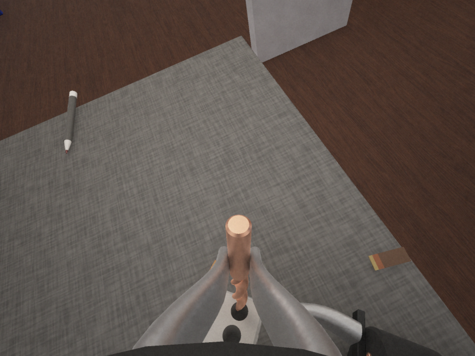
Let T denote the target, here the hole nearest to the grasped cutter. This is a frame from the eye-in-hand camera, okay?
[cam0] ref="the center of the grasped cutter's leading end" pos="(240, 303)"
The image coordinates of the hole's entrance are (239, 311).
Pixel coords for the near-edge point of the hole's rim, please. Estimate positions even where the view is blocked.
(239, 320)
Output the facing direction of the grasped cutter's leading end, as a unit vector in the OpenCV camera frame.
[0.01, 0.68, 0.74]
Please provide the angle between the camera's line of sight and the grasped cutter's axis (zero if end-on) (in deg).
15
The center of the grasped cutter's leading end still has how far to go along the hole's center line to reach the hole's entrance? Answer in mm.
2.0 mm
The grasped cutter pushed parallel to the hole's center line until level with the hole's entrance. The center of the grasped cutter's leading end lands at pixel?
(240, 304)
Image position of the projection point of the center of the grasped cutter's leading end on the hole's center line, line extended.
(239, 310)
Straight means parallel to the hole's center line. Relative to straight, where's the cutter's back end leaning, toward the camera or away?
It's leaning toward the camera.
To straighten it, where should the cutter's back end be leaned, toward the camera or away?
It should be leaned away from the camera.
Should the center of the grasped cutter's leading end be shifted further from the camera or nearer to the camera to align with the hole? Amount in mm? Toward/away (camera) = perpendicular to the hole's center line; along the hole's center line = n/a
4.7 mm nearer
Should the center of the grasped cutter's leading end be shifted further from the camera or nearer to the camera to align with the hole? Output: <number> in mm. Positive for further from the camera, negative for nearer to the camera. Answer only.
-4.7
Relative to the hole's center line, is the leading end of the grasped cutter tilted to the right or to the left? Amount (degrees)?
0°
